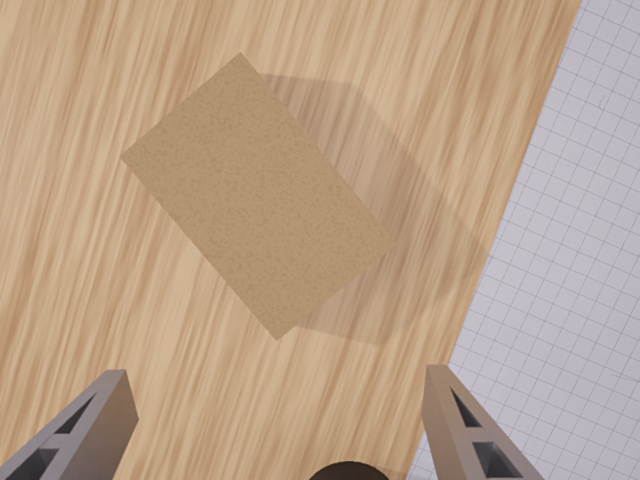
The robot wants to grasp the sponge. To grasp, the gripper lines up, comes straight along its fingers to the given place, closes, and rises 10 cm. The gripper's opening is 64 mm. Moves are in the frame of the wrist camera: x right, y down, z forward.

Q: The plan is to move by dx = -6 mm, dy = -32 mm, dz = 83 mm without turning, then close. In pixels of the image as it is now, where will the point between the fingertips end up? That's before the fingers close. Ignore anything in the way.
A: [281, 244]

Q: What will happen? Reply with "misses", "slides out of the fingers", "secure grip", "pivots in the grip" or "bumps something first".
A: bumps something first
